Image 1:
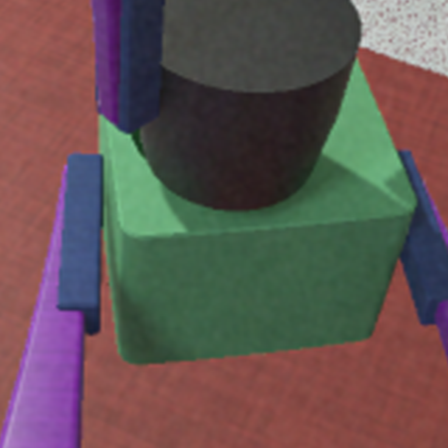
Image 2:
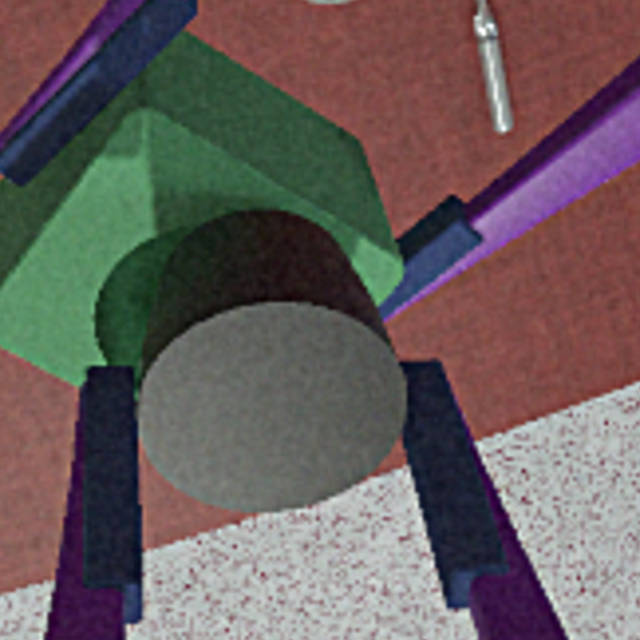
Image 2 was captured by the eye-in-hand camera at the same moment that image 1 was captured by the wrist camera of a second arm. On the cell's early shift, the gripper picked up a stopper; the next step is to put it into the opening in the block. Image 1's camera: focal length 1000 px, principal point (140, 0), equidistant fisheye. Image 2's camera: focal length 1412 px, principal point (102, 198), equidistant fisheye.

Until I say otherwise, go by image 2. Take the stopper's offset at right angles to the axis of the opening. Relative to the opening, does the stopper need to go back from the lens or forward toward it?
Back from the lens, 6.4 mm.
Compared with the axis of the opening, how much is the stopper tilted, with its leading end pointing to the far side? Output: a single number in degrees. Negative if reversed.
-1
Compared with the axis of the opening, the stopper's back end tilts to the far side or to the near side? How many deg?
Far side, 1 degree
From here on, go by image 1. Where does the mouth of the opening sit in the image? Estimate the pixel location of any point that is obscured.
(225, 123)
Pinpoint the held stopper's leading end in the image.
(229, 148)
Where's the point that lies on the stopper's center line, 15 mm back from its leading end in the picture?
(238, 78)
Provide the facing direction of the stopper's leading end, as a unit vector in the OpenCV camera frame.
[-0.03, 0.82, 0.58]
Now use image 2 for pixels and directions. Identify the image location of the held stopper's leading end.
(256, 292)
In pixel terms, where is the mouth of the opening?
(206, 320)
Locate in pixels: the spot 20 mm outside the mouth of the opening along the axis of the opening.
(216, 405)
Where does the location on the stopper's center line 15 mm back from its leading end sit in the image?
(265, 356)
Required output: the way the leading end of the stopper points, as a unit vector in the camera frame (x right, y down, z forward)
[0.01, -0.52, 0.86]
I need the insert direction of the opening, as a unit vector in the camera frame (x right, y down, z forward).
[-0.01, -0.51, 0.86]
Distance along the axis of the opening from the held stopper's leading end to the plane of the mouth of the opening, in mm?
3.9 mm
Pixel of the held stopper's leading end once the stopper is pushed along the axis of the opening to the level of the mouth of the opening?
(253, 277)
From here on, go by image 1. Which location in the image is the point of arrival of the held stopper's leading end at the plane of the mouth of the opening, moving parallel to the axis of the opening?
(227, 164)
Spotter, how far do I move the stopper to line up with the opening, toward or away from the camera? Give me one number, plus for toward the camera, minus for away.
-10.0 mm
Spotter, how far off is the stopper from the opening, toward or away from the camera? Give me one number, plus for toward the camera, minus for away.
+10.0 mm
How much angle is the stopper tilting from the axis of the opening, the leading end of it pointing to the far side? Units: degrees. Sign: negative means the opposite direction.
-1
